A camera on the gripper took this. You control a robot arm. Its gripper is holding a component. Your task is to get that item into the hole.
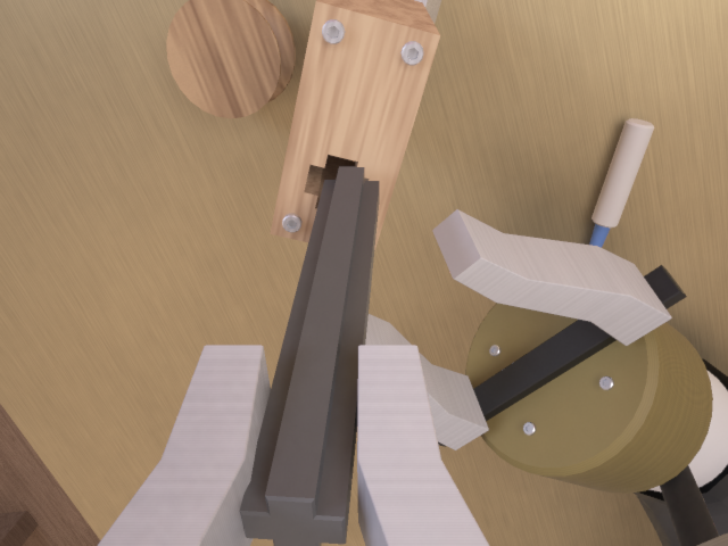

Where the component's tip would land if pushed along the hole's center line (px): (352, 187)

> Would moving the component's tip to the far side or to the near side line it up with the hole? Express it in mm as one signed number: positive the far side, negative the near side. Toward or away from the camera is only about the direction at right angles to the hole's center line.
-0.1
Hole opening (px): (336, 185)

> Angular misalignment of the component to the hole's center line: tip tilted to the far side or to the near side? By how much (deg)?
6° to the near side

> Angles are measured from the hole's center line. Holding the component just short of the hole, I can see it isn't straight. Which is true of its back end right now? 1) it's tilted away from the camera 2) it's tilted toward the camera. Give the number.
1
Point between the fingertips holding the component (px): (314, 381)
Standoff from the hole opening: 2.1 mm

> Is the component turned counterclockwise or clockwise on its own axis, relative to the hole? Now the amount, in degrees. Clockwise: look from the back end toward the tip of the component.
14° counterclockwise

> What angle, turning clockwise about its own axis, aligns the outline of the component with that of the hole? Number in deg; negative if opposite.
14

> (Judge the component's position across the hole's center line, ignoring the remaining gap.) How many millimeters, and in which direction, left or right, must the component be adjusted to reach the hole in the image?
4.5 mm, left

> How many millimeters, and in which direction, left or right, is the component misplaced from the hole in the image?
4.5 mm, right
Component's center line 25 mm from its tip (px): (343, 241)
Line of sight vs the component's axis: 29°

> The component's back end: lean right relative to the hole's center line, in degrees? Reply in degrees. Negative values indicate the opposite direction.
-3
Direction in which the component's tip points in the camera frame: [0.07, -0.60, 0.80]
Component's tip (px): (352, 190)

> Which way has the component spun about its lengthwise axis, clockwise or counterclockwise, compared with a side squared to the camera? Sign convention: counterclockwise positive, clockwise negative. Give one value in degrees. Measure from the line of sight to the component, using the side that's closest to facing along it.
10
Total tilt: 6°
